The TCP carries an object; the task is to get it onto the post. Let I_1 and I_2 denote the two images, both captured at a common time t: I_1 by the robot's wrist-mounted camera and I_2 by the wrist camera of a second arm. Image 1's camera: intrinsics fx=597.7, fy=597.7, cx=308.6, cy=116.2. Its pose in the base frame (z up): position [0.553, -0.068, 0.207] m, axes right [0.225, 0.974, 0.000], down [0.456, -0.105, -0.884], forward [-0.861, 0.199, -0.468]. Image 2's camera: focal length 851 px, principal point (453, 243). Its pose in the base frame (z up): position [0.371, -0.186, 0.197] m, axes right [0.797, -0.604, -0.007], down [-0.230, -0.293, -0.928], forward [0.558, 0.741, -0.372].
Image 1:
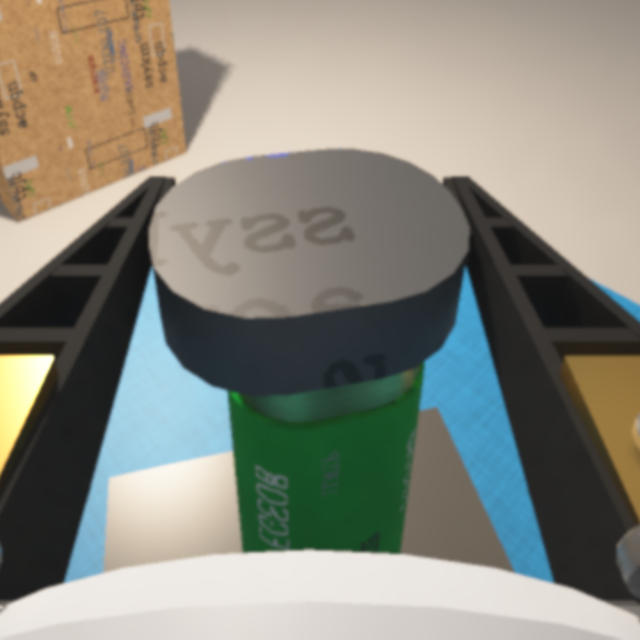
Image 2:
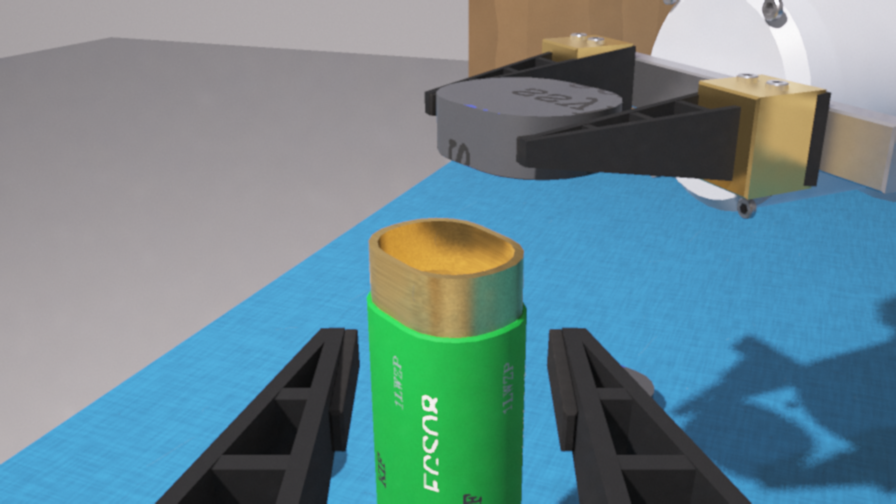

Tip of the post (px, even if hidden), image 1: (325, 298)
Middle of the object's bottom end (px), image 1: (308, 289)
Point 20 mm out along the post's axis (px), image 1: (326, 209)
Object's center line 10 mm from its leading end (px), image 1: (309, 233)
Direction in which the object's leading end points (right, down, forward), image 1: [-0.01, 0.88, 0.47]
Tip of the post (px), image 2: (444, 245)
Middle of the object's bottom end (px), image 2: (525, 153)
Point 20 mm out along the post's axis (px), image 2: (443, 157)
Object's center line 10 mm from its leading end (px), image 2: (526, 107)
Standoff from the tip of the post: 20 mm
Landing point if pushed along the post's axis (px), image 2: (523, 237)
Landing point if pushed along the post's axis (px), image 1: (308, 383)
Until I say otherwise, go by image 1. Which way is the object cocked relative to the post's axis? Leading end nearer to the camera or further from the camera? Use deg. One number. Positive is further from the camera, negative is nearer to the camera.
0
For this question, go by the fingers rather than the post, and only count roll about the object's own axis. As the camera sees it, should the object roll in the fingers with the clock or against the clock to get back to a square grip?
with the clock
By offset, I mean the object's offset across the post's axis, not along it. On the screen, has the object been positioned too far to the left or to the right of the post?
It has been positioned too far to the left.
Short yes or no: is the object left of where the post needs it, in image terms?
Yes
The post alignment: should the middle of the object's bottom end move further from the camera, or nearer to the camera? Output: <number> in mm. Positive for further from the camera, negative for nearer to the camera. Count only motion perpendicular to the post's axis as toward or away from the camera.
18
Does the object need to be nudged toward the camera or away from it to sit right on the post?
Away from it
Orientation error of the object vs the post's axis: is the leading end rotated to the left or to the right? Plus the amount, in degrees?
0°
